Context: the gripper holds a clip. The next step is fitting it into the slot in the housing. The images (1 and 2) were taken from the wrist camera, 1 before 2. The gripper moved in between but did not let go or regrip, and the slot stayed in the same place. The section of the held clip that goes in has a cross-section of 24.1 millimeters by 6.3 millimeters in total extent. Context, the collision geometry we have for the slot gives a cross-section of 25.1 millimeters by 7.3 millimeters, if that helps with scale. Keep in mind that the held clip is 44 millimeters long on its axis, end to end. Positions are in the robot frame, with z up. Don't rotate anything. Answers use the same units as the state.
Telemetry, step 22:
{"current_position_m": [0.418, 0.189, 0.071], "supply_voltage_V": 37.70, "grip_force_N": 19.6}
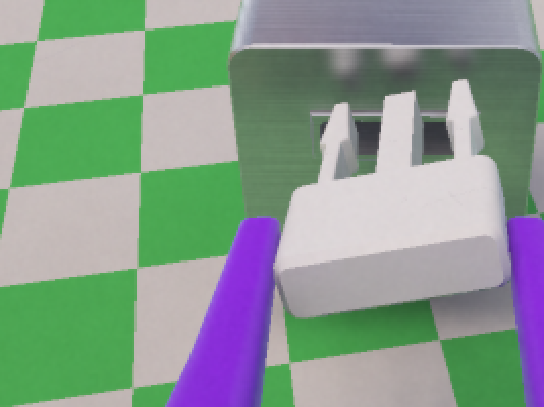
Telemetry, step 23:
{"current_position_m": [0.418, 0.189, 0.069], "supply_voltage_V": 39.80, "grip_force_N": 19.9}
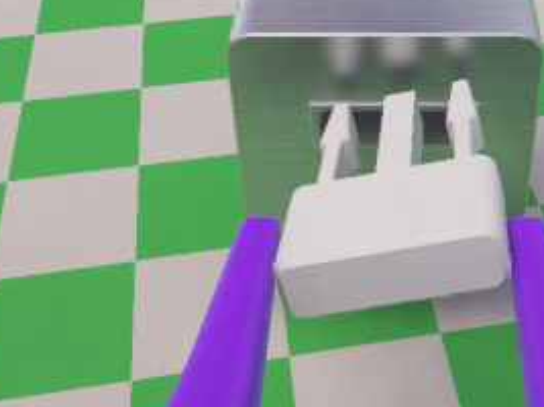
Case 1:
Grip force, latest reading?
19.9 N
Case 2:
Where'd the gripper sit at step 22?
[0.418, 0.189, 0.071]
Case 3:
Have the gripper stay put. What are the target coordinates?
[0.418, 0.189, 0.069]
